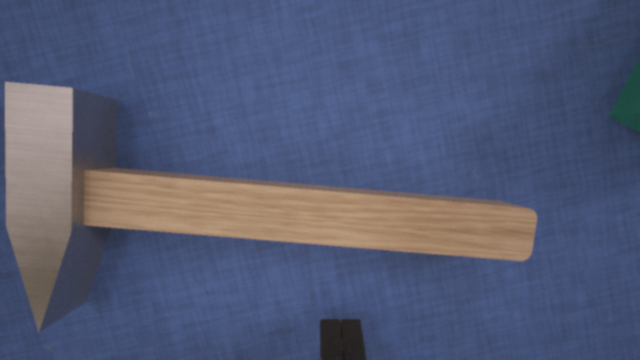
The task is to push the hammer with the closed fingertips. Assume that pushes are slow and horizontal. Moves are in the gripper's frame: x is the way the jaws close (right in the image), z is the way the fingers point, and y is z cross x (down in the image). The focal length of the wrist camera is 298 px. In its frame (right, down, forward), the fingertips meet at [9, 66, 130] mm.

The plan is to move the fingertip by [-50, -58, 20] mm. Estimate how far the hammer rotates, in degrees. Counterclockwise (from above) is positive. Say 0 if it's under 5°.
21

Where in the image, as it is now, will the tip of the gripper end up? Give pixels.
[221, 191]

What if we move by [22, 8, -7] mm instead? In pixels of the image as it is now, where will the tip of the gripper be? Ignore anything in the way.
[390, 359]
